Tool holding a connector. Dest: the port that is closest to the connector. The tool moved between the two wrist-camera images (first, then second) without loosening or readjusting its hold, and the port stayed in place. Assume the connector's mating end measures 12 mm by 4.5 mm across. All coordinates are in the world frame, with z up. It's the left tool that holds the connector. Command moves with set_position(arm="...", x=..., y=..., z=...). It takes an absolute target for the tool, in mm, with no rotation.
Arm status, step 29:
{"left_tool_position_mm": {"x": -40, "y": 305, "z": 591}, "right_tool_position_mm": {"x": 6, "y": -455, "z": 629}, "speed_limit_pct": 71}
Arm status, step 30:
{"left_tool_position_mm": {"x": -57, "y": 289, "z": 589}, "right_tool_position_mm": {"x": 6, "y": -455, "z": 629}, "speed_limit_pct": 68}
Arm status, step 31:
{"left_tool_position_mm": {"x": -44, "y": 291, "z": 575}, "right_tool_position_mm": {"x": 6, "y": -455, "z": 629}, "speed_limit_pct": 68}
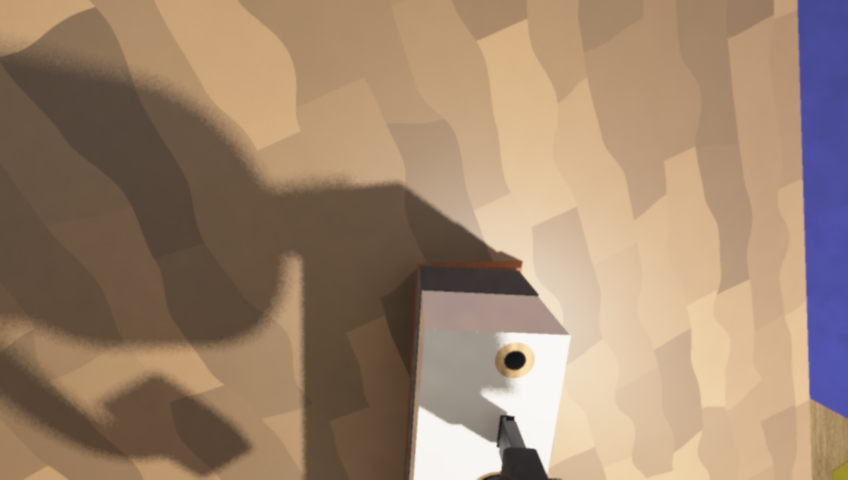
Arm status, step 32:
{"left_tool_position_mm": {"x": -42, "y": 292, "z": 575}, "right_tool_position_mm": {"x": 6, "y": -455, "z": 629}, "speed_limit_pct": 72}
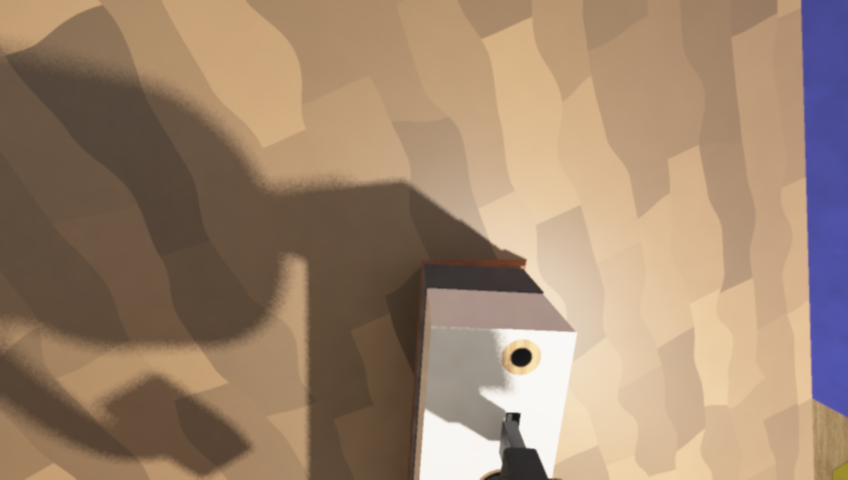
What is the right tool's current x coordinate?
6 mm
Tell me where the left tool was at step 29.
{"x": -40, "y": 305, "z": 591}
